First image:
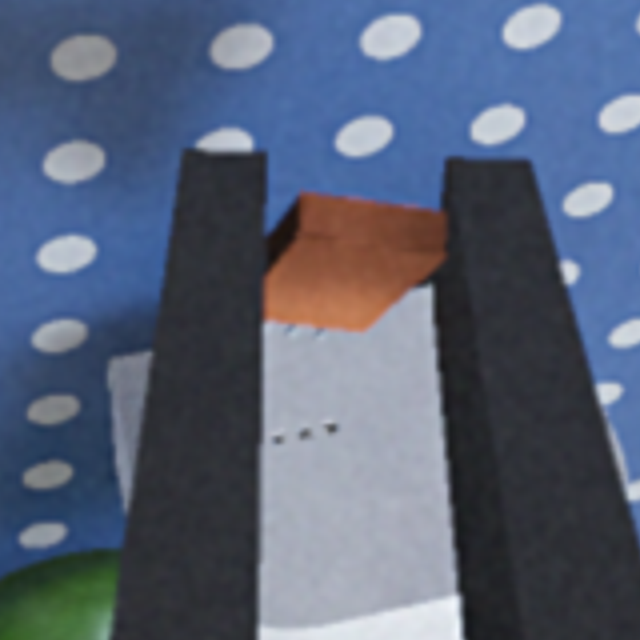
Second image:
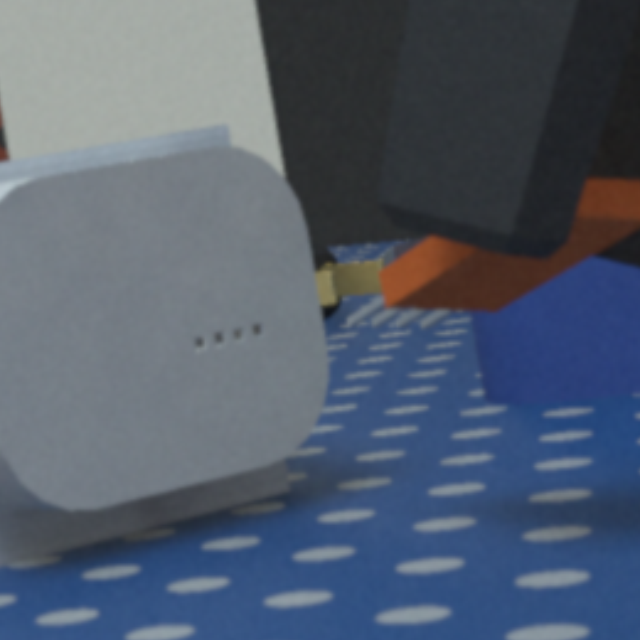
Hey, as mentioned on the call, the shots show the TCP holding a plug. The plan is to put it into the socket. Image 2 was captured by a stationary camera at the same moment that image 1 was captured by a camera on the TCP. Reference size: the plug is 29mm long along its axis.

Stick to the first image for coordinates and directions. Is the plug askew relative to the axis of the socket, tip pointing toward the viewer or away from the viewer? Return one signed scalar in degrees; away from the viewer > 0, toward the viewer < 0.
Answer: 17.2
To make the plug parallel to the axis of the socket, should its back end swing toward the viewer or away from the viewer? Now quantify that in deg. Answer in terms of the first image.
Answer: Away, 17.2 degrees
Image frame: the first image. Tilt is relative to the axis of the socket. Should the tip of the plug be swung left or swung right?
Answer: It should be swung right.
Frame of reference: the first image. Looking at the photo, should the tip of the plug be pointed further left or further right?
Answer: It should be pointed further right.
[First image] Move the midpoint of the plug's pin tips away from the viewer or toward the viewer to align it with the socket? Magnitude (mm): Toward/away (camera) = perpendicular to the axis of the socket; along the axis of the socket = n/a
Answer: Away, 0.7 mm
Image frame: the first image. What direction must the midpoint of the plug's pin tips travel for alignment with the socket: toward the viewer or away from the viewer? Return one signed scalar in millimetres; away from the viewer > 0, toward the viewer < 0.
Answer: 0.7
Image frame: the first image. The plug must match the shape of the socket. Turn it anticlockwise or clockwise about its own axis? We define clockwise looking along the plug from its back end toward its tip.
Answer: Anticlockwise
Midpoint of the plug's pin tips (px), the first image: (276, 330)
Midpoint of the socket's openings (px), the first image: (291, 435)
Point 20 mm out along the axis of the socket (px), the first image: (300, 316)
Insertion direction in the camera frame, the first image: [-0.09, 0.65, 0.75]
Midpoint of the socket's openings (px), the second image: (230, 336)
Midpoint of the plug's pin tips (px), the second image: (387, 323)
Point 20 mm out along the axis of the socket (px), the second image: (382, 327)
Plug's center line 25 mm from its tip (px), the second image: (555, 217)
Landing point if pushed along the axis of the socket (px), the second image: (245, 332)
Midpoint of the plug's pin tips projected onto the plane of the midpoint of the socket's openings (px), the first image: (270, 440)
